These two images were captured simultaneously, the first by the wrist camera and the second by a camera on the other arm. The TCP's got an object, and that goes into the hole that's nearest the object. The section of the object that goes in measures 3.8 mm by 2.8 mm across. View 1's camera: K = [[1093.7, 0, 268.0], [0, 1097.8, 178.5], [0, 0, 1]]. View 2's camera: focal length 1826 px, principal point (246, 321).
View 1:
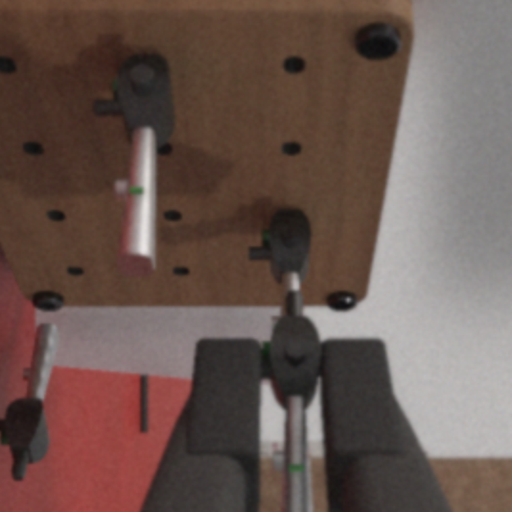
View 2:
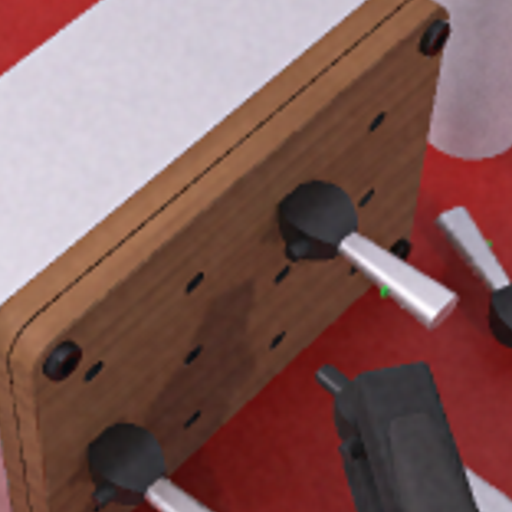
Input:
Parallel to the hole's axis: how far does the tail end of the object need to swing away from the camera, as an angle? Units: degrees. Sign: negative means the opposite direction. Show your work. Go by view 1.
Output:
If it were straight, the object would be seen about 65° from end-on
It's seen about 63° from end-on
Its tail end leans 65 - 63 = 2° nearer to the camera, so its tip points further from the camera
Answer: 2
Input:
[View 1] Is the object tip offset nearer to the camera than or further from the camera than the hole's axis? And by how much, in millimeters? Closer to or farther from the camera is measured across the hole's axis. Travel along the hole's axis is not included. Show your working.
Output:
View 1: tip at (294, 293), hole at (291, 148)
View 2: tip at (320, 370), hole at (194, 283)
Let g be the gap along the axis, d the offset away from view 1's camera, and s the offset to the right in view 1
s ≈ 0.1 mm
In view 1 it looks 22.5 mm out along the axis: 0.84 g + 0.54 d = 22.5
In view 2 it looks -1.1 mm across the axis (down is positive): -0.9 d - 0.43 s = -1.1
Solving: g = 26.0 mm, d = 1.2 mm
Answer: 1.2 mm further
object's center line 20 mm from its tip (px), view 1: (295, 415)
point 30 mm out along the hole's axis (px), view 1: (293, 314)
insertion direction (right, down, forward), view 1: [0.00, -0.86, 0.51]
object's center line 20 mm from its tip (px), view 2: (416, 450)
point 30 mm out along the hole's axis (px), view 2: (335, 391)
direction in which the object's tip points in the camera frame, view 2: [-0.71, -0.60, 0.37]
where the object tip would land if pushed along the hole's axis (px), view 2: (199, 278)
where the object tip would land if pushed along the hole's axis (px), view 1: (292, 152)
